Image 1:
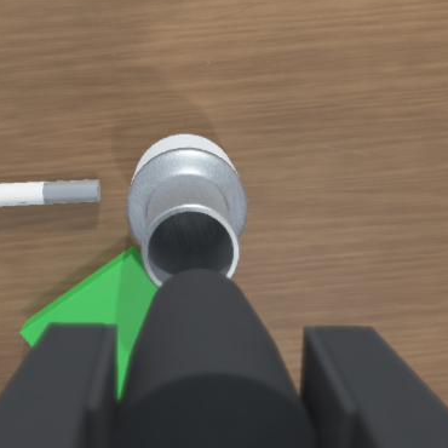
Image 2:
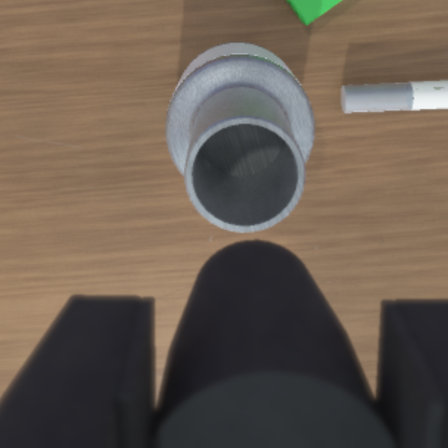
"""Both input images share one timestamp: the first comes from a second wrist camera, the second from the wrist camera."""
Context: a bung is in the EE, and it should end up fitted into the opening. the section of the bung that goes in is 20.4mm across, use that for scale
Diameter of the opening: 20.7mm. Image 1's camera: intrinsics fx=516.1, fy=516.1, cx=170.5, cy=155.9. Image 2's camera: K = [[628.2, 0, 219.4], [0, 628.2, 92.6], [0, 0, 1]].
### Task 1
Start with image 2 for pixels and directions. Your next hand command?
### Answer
Shift the bung 0.5 mm right and 4.2 mm towards the camera. Then push it straight in.
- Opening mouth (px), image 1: [190, 253]
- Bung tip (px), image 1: [198, 316]
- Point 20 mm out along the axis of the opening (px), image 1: [193, 288]
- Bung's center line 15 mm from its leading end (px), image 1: [204, 370]
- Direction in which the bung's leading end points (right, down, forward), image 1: [0.01, -0.17, 0.98]
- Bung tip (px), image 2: [253, 297]
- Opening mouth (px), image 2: [244, 175]
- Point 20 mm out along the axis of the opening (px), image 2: [248, 212]
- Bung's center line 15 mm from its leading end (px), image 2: [260, 364]
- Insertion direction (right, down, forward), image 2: [0.01, -0.17, 0.98]
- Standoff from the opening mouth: 39.8 mm
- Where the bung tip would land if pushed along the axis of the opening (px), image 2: [244, 196]
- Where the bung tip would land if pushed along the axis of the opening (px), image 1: [191, 235]
